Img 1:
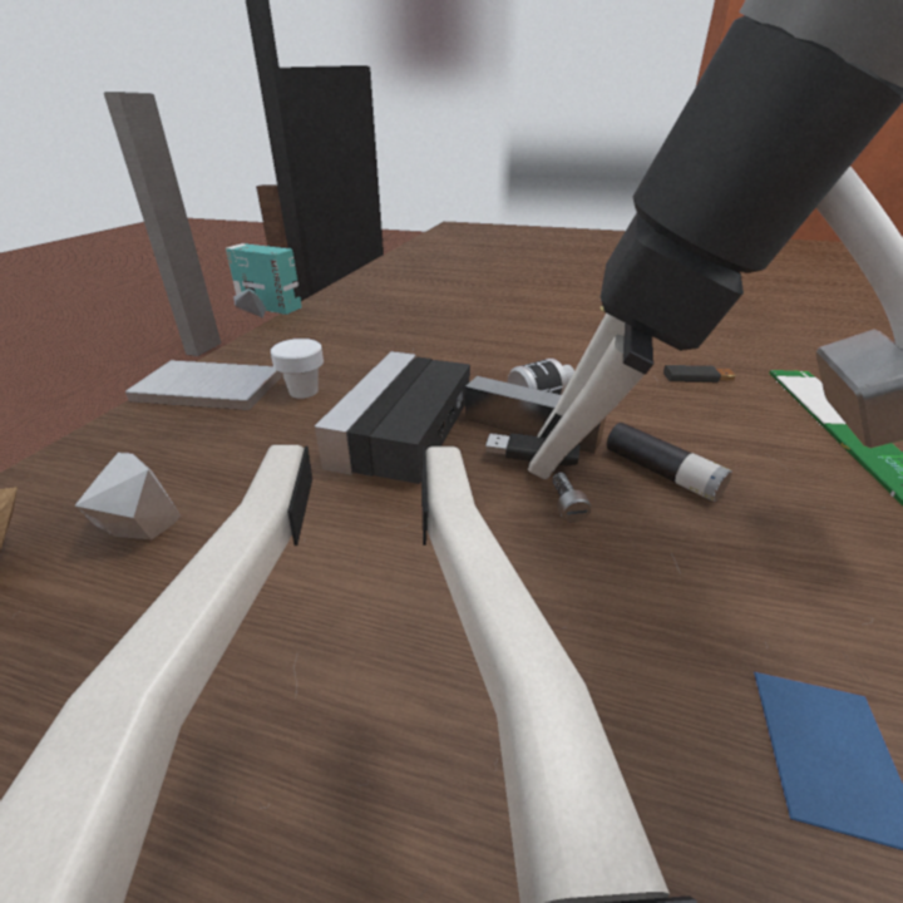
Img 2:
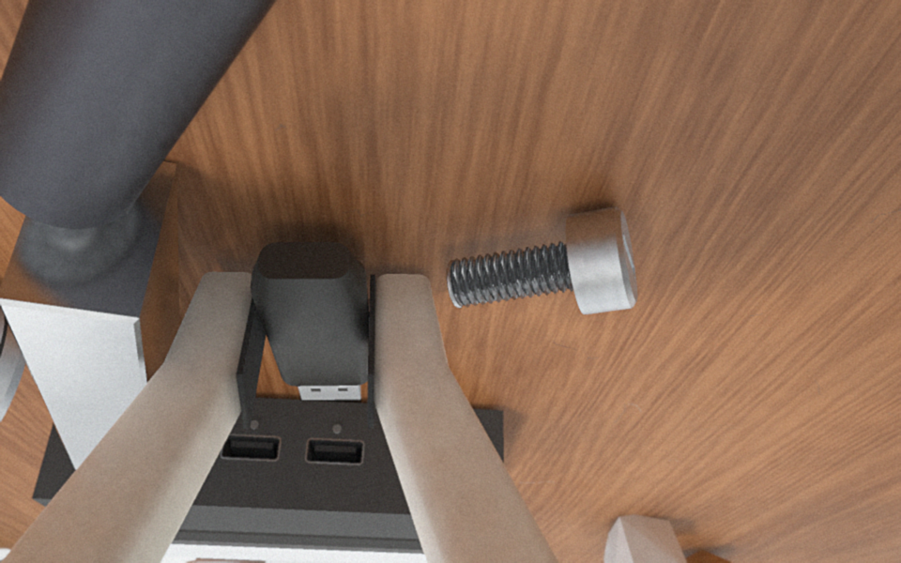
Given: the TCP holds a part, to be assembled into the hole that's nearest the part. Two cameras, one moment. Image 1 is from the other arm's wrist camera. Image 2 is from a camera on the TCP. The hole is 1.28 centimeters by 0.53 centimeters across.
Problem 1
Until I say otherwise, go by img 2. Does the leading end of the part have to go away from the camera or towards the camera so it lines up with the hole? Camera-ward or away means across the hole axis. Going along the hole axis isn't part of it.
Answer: towards

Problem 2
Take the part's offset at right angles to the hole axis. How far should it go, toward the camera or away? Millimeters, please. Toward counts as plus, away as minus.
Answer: +4.2 mm

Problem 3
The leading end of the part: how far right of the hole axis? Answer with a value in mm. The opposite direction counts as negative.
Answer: 1.1

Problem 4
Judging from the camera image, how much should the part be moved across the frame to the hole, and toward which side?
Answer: 1.1 mm toward the left

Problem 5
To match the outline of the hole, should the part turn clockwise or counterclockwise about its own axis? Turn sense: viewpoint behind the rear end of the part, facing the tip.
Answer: clockwise

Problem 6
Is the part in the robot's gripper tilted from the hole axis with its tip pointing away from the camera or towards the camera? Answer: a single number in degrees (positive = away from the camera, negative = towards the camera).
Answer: 0
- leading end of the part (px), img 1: (487, 442)
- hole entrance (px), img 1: (441, 428)
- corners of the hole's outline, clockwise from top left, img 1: (444, 419), (444, 427), (438, 437), (438, 430)
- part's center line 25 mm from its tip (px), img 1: (530, 448)
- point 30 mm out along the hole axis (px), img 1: (490, 436)
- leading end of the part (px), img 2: (332, 389)
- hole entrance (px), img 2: (334, 451)
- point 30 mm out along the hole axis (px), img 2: (328, 407)
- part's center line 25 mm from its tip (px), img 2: (321, 338)
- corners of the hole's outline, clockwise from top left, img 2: (308, 439), (363, 441), (361, 463), (306, 461)
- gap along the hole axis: 28.5 mm
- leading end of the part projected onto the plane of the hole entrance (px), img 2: (337, 433)
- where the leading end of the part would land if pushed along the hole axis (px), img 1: (441, 435)

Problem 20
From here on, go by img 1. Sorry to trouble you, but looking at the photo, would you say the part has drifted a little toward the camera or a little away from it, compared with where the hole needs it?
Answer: away

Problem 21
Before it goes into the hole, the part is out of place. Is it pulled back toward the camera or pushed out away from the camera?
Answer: Pushed out
